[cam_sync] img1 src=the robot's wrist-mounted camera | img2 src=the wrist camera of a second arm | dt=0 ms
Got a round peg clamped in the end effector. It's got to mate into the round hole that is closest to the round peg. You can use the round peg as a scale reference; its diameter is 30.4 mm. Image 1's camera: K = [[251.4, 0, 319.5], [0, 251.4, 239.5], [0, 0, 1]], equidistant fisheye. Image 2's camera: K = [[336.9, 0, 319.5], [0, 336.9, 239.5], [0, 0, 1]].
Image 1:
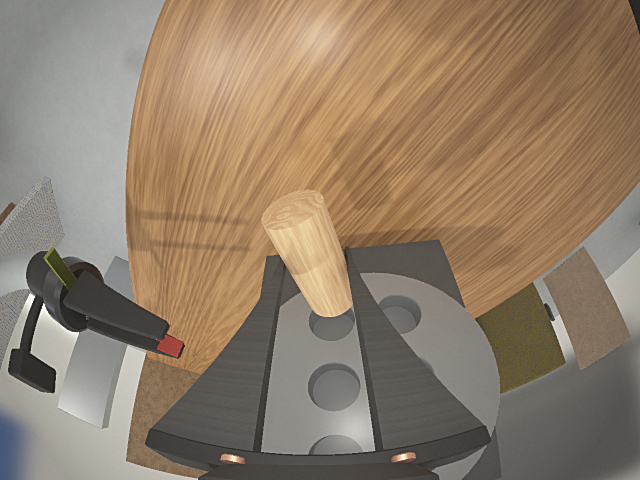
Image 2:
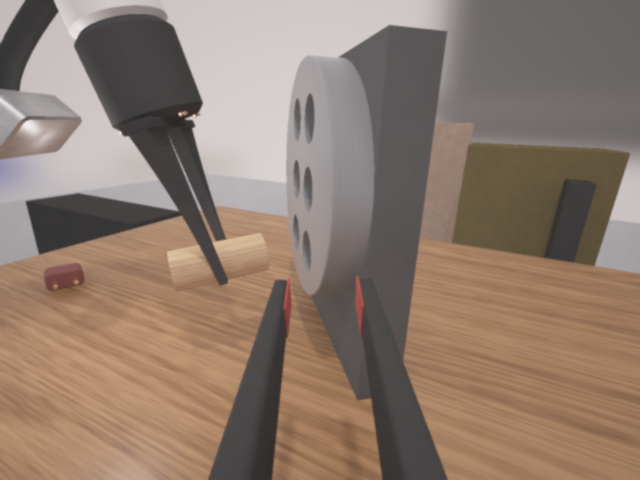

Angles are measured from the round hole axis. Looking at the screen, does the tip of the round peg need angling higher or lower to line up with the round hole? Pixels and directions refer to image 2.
Lower
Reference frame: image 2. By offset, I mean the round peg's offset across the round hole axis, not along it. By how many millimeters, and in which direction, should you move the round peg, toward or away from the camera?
3.4 mm toward the camera
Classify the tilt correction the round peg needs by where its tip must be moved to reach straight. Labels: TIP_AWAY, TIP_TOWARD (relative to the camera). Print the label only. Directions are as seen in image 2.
TIP_TOWARD
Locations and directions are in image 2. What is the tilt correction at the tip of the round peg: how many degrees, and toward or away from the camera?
8° toward the camera
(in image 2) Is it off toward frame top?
Yes
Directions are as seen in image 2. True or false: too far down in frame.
False
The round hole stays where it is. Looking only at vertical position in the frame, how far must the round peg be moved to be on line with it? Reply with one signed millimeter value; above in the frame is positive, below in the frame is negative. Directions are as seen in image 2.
-1.8 mm
